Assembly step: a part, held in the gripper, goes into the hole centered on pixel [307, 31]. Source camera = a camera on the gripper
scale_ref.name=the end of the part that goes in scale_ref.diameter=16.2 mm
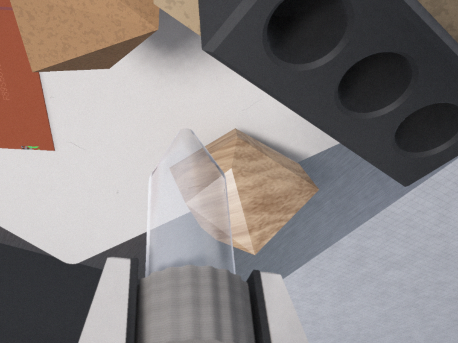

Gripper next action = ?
Swing the part's back end 2° to the near side, pivoting on its tip. Move the part 30 mm right and 11 mm to the near side. Then push it straight in.
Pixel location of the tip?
(185, 135)
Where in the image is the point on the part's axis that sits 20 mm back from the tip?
(188, 204)
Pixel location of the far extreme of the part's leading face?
(188, 141)
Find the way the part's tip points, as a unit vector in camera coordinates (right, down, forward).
[-0.03, -0.81, 0.59]
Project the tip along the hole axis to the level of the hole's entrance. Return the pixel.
(184, 101)
